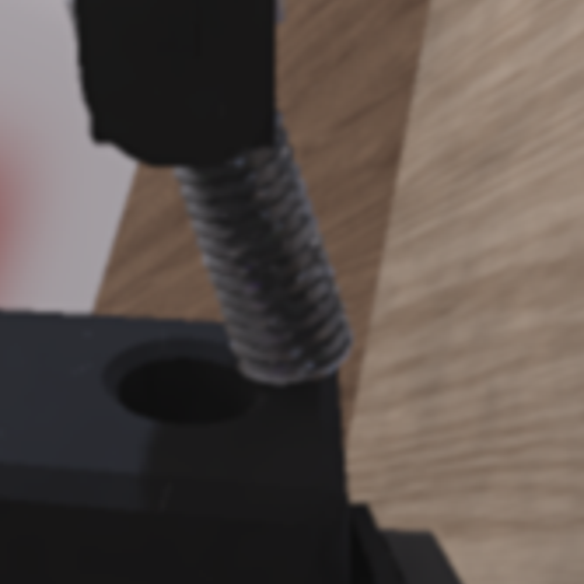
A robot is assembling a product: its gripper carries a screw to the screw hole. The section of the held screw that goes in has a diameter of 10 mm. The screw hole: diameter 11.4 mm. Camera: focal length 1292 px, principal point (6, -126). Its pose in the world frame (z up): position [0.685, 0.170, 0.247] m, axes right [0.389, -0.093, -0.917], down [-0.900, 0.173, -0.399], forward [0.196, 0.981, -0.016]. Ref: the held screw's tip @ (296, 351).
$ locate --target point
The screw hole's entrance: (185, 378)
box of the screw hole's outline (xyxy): [116, 344, 255, 416]
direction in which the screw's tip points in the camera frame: [0.33, 0.93, 0.16]
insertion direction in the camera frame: [0.04, 0.99, 0.13]
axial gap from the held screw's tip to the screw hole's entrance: 1 mm
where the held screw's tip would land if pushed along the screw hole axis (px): (296, 367)
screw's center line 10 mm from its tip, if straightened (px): (294, 236)

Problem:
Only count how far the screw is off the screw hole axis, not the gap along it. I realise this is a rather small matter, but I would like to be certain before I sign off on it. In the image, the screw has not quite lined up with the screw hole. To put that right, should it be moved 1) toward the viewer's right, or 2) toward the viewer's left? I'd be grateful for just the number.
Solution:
2

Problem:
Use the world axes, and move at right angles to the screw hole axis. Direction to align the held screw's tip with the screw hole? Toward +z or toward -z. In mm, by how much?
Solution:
+z, 8 mm

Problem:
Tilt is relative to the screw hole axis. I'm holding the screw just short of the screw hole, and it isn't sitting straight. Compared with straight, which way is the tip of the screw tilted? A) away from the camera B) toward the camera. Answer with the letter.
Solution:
A

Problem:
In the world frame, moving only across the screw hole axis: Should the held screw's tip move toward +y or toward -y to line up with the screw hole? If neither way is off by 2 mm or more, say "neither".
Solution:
neither

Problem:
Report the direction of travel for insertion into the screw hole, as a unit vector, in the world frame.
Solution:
[-0.85, 0.30, -0.44]

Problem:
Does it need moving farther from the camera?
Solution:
No.

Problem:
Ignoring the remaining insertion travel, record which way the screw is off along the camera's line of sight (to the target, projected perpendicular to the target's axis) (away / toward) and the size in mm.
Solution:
Away, 3 mm

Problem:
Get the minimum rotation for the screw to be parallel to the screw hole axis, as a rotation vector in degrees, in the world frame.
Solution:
[4, 16, 2]

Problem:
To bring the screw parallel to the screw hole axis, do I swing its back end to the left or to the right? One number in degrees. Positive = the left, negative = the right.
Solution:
-16.0

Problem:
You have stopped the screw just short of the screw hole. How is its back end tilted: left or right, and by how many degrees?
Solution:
Left, 16.0°
